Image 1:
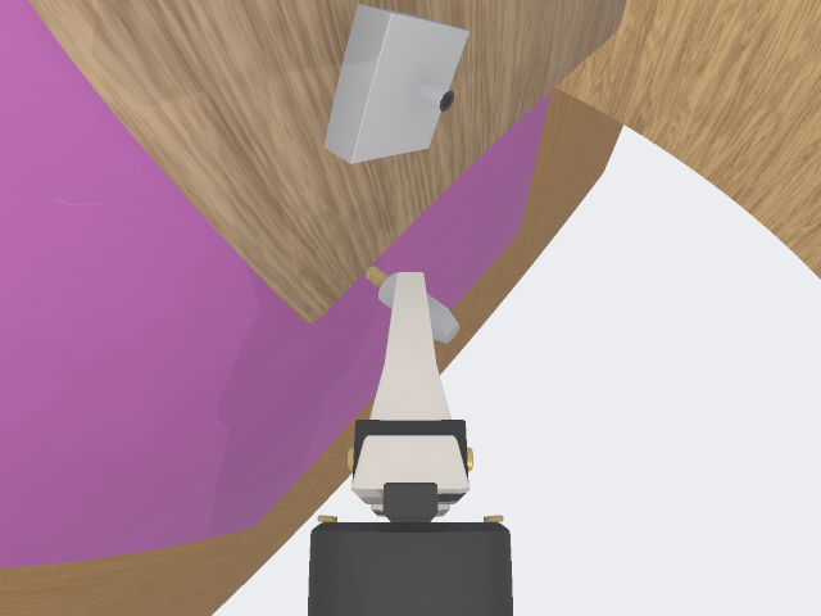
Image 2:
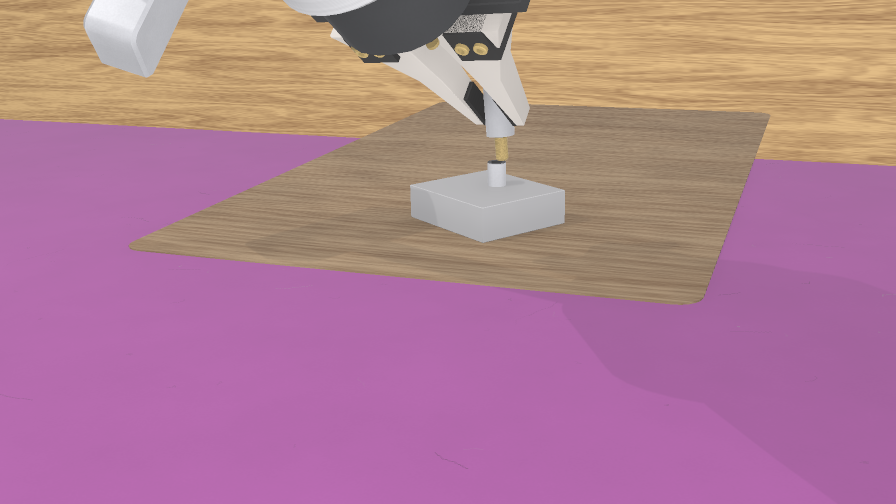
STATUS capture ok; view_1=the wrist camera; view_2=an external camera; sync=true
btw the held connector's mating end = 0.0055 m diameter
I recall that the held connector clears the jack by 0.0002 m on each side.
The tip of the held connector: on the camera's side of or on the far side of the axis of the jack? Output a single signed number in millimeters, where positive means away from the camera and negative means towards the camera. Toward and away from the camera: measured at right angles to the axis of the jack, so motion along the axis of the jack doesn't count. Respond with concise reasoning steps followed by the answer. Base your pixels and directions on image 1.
Image 1: leading end at [369, 271], jack at [446, 101]
Image 2: leading end at [502, 160], jack at [496, 161]
Let g be the gap along the axis, d the offset away from image 1's camera, and s the offset downward in image 1
s ≈ 73.3 mm
In image 1 it looks 1.0 mm out along the axis: 0.87 g + 0.48 d - 0.12 s = 1.0
In image 2 it looks 2.5 mm across the axis (right is positive): 0.98 d + 0.18 s = 2.5
Solving: g = 17.3 mm, d = -10.9 mm
So: -10.9
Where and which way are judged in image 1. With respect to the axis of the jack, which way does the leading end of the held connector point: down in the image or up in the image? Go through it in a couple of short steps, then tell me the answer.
Leading end at [369, 271]
30 mm back along its center line: [428, 316]
If it were straight, that would be at [429, 318]
The difference has a component of 2.6 px up in the image
At about 2.75 px/mm, that's 2.6 / 2.75 = 0.9 mm
Its tail end leans asin(0.9 / 30) = 2° that way, so its leading end points down in the image
So: Down
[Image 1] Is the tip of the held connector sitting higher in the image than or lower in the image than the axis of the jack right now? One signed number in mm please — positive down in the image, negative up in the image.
+73.3
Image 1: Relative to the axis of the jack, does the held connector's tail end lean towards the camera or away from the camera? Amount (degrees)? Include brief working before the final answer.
If it were straight, the held connector would be seen about 64° from end-on
It's seen about 60° from end-on
Its tail end leans 64 - 60 = 4° towards the camera, so its leading end points away from the camera
So: Towards, 4 degrees
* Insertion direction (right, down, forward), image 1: [-0.75, -0.59, 0.31]
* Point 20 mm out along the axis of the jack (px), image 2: [496, 123]
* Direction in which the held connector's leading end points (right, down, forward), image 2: [0.09, 0.96, 0.28]
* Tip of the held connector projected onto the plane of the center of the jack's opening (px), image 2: [502, 198]
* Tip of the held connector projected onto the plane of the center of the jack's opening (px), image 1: [338, 246]
